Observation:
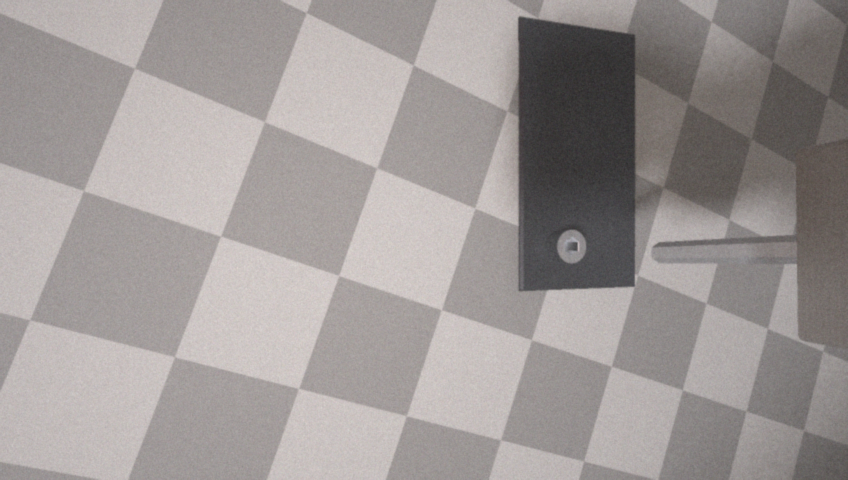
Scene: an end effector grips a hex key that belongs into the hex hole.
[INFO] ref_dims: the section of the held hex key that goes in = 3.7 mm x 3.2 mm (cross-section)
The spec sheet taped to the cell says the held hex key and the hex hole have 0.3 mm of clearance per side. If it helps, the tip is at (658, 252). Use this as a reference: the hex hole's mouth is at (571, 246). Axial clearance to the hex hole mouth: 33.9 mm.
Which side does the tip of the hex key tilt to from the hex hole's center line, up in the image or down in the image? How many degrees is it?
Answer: down, 2.6 degrees
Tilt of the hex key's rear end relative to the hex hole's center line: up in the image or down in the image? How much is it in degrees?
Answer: up, 2.6 degrees
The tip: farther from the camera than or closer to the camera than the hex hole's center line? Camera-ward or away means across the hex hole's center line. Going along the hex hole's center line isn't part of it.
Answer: closer
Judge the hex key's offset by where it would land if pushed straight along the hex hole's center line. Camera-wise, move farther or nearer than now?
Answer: Farther
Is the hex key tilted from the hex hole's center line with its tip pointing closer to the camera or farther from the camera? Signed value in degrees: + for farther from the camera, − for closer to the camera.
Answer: 0.0
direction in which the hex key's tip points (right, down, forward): [-0.29, 0.04, 0.96]
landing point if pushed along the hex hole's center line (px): (546, 249)
